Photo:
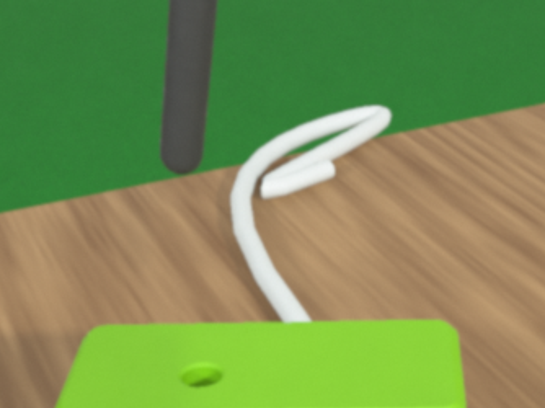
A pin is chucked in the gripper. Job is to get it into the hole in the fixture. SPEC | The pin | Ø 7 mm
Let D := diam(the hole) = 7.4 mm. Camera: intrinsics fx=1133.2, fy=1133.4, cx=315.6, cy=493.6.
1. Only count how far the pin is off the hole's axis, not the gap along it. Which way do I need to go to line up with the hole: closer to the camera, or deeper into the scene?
Closer to the camera.
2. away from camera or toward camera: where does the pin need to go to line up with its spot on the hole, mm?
toward camera, 2.8 mm
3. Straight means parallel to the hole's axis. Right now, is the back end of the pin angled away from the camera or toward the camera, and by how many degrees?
Toward the camera, 10 degrees
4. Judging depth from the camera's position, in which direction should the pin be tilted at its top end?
Away from the camera's position
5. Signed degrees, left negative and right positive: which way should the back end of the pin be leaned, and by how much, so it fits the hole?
-10°
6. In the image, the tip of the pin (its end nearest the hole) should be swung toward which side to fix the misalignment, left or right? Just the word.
right
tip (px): (179, 171)
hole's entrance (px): (201, 374)
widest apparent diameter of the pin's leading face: 20 px
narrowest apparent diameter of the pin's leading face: 10 px
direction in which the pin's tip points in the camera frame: [-0.16, 0.69, 0.71]
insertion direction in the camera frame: [0.04, 0.79, 0.61]
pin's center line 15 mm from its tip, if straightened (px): (168, 78)
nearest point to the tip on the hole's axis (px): (177, 178)
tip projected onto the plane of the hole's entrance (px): (203, 366)
